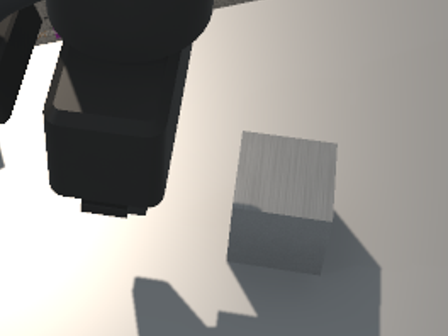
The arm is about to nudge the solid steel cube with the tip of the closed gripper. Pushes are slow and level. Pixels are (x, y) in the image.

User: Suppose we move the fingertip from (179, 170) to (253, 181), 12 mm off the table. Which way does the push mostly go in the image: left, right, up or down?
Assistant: right

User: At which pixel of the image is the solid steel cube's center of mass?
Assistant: (281, 202)

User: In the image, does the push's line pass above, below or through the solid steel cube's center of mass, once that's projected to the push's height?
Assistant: Above it

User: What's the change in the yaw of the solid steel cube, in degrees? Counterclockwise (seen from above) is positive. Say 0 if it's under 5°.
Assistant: -20
